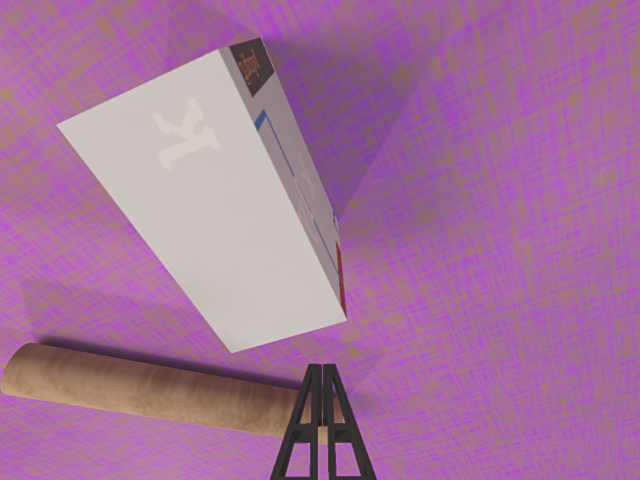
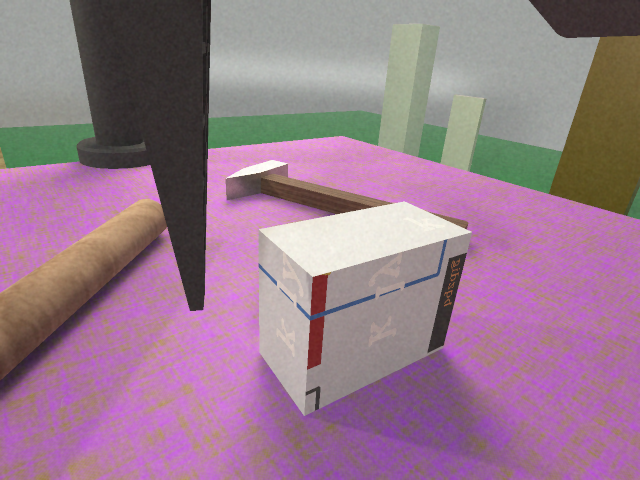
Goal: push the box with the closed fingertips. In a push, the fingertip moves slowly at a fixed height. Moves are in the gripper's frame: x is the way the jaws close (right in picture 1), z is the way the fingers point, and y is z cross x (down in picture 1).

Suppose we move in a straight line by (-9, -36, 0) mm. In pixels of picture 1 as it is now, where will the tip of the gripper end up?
(295, 297)

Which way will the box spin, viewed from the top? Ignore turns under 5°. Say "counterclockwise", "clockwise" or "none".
none
